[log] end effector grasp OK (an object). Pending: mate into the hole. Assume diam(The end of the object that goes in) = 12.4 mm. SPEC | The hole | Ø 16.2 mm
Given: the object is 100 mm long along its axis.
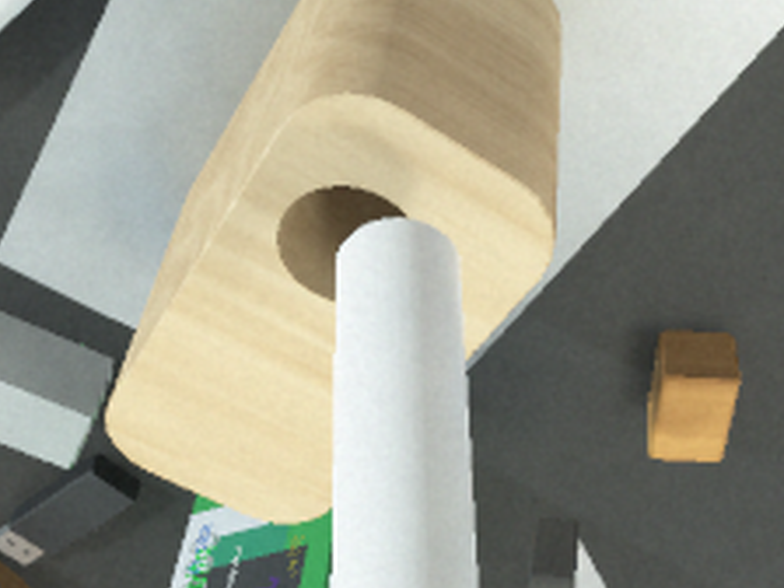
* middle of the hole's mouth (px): (348, 247)
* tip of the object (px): (398, 257)
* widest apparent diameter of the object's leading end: 110 px
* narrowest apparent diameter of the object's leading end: 76 px
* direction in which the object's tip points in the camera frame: [-0.03, -0.85, 0.53]
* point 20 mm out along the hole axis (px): (322, 368)
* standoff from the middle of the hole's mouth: 11.1 mm
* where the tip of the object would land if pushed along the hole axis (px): (409, 194)
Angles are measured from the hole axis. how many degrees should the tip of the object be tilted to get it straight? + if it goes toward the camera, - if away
-8.5°
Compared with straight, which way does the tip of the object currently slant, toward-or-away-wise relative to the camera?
Toward the camera
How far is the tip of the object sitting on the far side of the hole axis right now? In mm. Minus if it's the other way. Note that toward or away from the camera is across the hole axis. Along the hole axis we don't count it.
-8.6
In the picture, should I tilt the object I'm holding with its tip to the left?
No
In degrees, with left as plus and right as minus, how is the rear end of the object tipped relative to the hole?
-8.3°
